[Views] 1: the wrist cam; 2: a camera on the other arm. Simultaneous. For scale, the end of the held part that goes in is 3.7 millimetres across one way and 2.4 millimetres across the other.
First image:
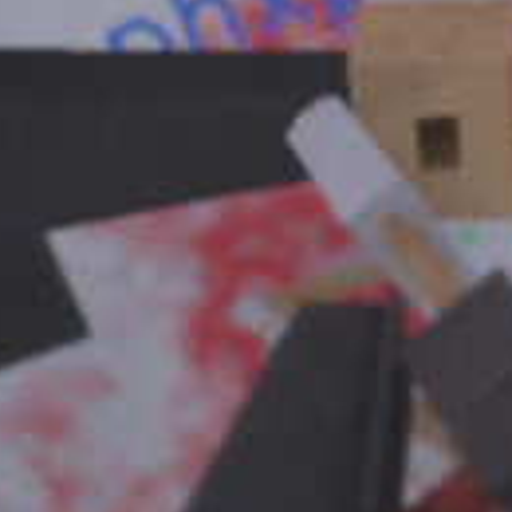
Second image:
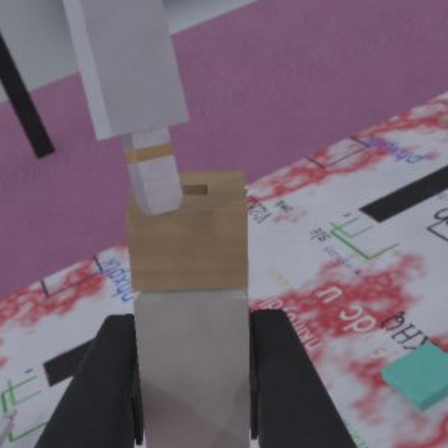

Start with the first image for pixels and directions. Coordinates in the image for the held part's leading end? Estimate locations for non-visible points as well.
[322, 124]
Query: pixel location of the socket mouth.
[438, 144]
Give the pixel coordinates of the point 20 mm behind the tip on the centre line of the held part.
[400, 231]
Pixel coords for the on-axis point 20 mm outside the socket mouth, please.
[419, 326]
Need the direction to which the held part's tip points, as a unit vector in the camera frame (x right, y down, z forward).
[-0.39, -0.28, 0.88]
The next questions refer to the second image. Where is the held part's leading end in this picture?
[162, 212]
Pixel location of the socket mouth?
[187, 189]
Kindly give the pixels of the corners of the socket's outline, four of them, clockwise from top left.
[169, 185], [207, 184], [207, 194], [167, 195]
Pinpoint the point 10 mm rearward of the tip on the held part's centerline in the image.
[138, 106]
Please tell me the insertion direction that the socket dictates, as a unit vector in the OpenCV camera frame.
[-0.01, 0.89, 0.45]
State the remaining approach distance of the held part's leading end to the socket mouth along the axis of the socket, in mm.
0.8 mm
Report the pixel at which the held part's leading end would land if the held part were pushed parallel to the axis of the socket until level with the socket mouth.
[163, 219]
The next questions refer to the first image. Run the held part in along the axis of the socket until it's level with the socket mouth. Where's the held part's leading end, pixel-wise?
[324, 118]
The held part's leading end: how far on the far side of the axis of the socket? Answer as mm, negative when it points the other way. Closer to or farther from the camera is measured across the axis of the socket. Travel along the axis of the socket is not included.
-0.6
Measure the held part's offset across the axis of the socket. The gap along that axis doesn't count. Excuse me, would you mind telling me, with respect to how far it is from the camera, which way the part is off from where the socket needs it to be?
Too near the camera
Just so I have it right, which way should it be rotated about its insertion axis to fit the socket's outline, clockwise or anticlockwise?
Clockwise
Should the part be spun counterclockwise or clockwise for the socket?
Clockwise
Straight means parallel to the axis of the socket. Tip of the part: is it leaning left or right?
Left.
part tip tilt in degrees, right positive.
-16
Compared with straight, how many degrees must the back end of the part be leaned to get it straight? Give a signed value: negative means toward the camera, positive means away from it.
+15°
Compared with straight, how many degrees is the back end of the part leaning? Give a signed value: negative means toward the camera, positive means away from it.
-15°
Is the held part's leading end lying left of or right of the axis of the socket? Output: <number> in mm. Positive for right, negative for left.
-7.4
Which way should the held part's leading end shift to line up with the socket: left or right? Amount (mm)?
right, 7.4 mm
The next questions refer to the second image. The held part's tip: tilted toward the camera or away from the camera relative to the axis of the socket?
toward
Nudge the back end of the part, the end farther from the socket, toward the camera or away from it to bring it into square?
Toward the camera
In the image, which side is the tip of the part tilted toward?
Right
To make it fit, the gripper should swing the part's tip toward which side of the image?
Left
